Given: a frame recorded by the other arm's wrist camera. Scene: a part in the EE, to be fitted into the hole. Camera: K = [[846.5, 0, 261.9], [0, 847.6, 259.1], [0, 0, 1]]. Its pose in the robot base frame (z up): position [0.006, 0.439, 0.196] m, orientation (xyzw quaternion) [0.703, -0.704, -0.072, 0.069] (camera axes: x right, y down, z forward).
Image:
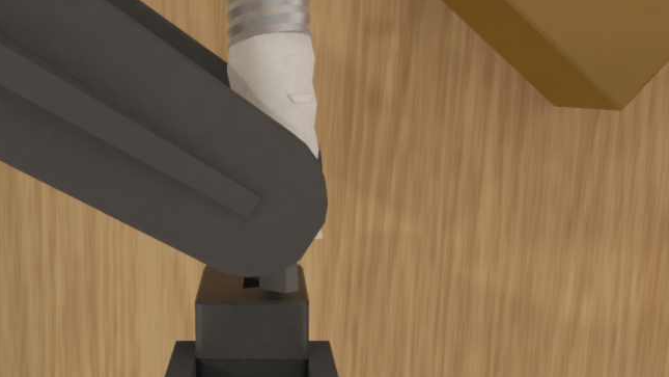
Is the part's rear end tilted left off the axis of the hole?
yes
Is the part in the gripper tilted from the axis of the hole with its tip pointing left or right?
right
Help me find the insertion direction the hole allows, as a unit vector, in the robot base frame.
[-1.00, 0.00, -0.04]
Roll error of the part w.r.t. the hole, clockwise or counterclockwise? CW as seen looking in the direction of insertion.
counterclockwise
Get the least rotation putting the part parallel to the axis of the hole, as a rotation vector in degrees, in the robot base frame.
[0, -10, -3]
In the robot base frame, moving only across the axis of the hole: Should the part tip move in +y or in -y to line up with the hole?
+y
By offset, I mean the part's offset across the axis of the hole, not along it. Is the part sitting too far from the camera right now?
No
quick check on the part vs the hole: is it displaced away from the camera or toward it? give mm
toward the camera, 7.3 mm
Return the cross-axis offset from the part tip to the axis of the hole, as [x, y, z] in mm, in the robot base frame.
[0.3, 3.7, -7.3]
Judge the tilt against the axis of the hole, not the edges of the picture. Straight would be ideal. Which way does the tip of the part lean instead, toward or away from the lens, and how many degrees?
Toward the lens, 9.9°
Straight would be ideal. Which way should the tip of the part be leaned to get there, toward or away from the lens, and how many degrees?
Away from the lens, 9.9°
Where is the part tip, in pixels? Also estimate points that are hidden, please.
(280, 290)
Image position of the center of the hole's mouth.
(252, 280)
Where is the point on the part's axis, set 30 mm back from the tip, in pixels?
(269, 56)
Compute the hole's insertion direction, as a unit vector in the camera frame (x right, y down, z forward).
[0.00, 0.97, 0.24]
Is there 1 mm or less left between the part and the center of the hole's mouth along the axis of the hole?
yes
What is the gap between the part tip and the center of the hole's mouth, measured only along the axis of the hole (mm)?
0.7 mm
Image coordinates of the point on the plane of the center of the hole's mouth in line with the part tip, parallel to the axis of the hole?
(280, 295)
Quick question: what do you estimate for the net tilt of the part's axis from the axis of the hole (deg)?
10.3°
